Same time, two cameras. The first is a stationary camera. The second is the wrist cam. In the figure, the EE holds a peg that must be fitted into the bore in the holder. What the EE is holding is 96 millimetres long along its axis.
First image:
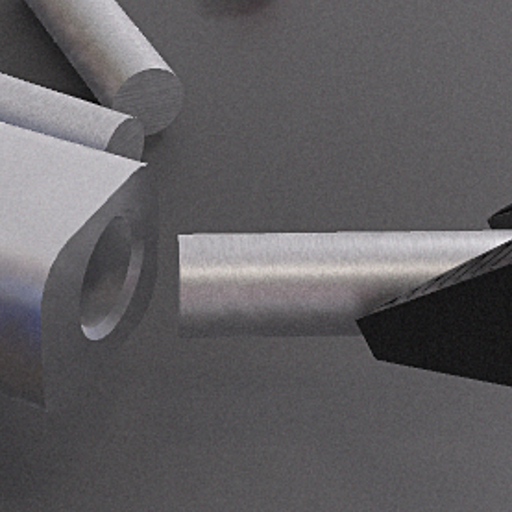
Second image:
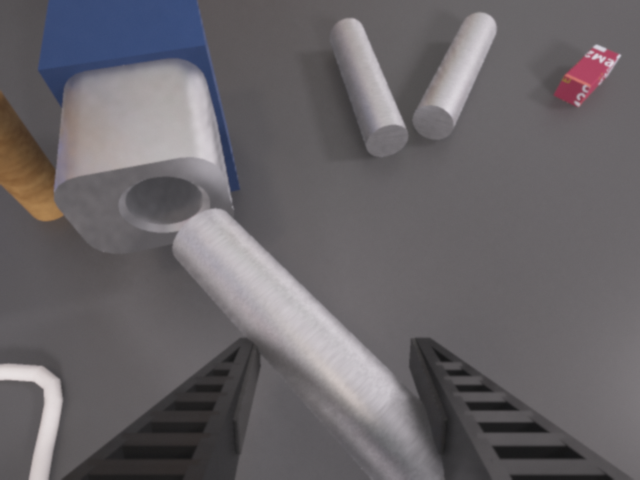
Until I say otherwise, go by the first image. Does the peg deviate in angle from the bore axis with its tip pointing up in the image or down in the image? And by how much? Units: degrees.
Down, 18°
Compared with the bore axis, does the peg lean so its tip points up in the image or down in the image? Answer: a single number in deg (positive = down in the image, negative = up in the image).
18
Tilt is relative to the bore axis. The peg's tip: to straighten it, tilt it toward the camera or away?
Away, by 23°.
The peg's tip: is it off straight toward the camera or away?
Toward, by 23°.
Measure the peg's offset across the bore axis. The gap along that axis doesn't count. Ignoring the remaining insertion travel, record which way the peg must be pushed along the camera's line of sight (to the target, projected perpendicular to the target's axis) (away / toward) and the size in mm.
Toward, 11 mm
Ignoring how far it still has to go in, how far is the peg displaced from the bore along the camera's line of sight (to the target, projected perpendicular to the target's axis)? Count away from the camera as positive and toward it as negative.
+11 mm
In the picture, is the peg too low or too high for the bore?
It's too high in the picture.
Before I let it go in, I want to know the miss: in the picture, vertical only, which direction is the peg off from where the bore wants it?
Up
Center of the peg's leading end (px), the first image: (178, 286)
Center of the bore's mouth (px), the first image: (112, 274)
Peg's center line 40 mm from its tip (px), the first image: (366, 283)
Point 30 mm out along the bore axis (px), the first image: (243, 315)
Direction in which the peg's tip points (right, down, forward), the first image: [-1.00, 0.01, -0.05]
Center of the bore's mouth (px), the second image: (166, 206)
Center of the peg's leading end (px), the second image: (202, 236)
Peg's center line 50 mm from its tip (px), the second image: (304, 343)
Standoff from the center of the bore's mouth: 11 mm
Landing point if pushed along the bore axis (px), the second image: (199, 211)
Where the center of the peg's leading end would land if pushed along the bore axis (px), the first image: (134, 272)
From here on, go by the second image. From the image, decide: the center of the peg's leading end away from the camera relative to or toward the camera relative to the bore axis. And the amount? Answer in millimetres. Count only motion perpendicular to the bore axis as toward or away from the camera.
Away, 4 mm
